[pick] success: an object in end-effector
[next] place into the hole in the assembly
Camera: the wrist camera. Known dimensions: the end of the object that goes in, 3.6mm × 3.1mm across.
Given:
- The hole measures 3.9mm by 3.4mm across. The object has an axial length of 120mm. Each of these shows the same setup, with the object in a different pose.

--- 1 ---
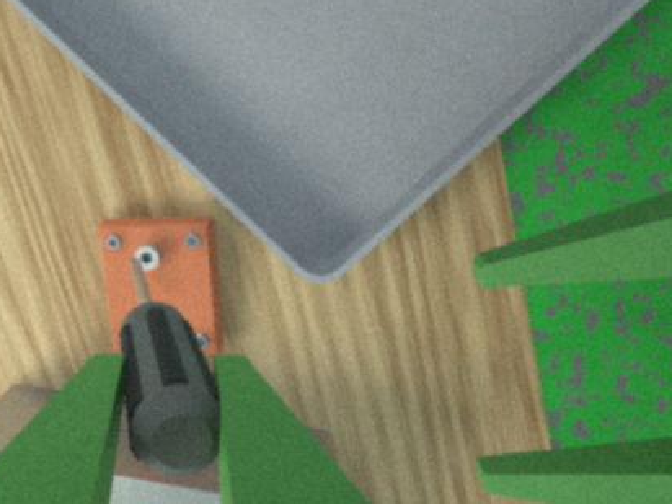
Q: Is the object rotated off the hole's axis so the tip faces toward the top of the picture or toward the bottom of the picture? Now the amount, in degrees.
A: 5° down
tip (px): (135,261)
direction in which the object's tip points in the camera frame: [-0.13, -0.24, 0.96]

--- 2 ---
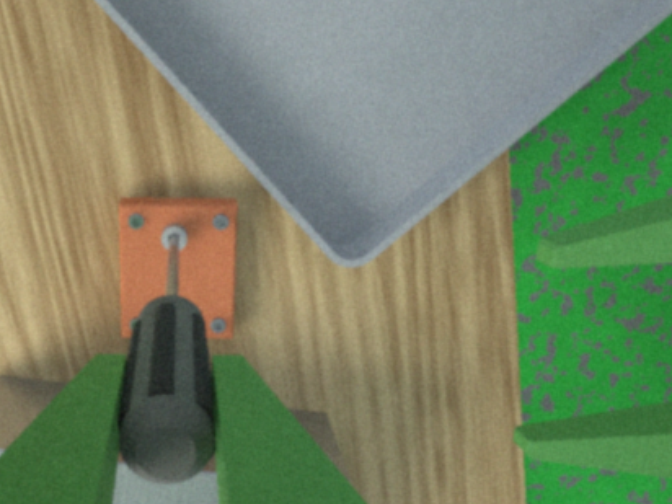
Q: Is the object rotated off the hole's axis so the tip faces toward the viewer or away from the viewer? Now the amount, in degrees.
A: 0°
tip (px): (174,241)
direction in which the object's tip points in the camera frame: [-0.01, -0.31, 0.95]

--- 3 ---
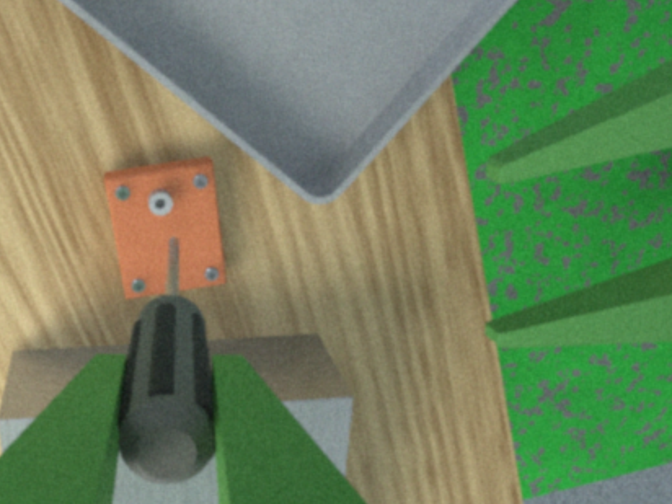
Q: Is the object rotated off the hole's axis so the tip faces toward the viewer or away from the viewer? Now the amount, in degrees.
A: 6° away
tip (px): (174,241)
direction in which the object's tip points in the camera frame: [-0.01, -0.31, 0.95]

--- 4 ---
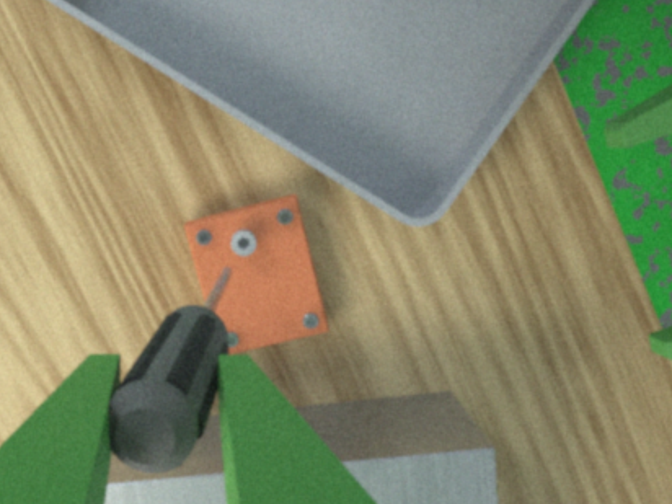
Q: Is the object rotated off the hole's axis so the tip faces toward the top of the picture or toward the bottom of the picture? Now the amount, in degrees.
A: 1° up
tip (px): (227,271)
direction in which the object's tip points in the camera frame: [0.16, -0.21, 0.96]

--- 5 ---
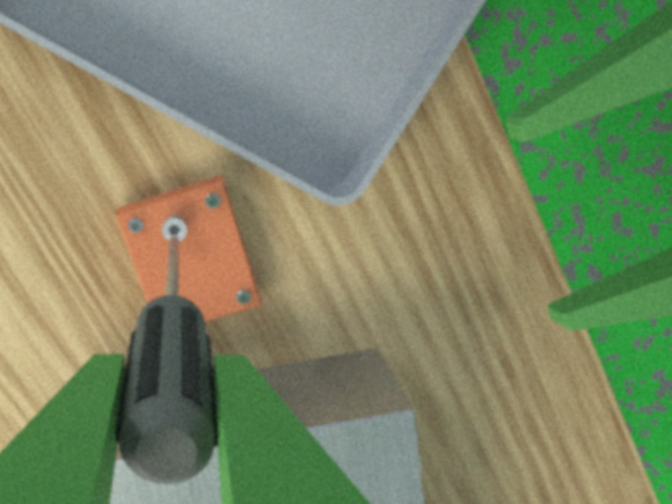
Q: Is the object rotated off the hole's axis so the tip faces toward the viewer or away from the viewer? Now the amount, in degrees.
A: 0°
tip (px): (174,241)
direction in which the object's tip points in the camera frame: [-0.01, -0.31, 0.95]

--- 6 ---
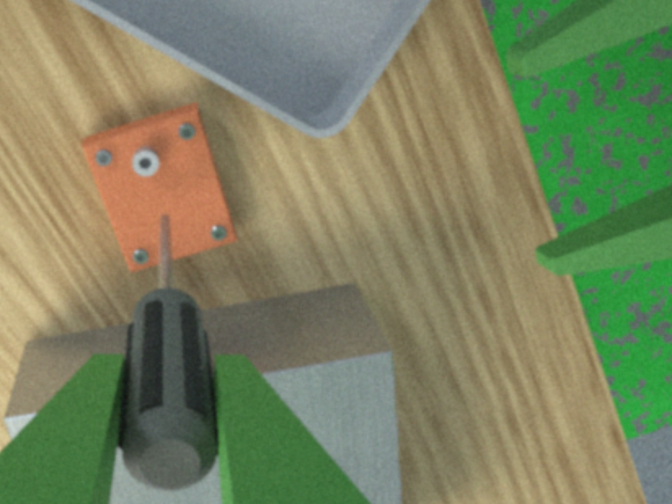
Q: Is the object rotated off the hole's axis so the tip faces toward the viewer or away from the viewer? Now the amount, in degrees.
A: 3° away
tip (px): (165,218)
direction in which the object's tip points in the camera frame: [-0.04, -0.39, 0.92]

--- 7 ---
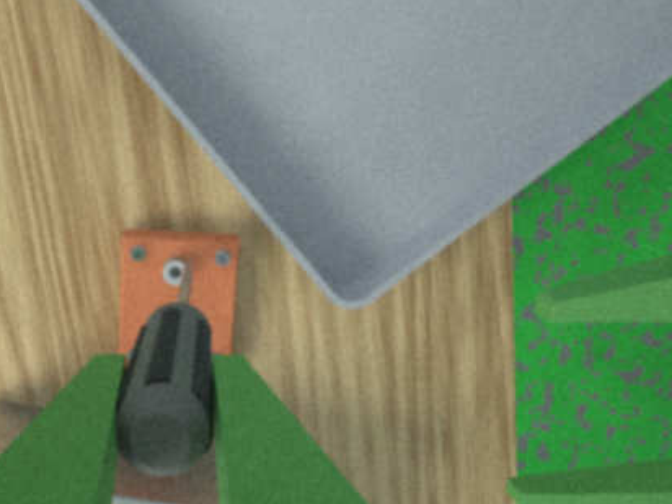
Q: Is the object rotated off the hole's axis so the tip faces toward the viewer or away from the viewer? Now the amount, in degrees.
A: 3° away
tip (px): (189,263)
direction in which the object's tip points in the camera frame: [0.04, -0.23, 0.97]
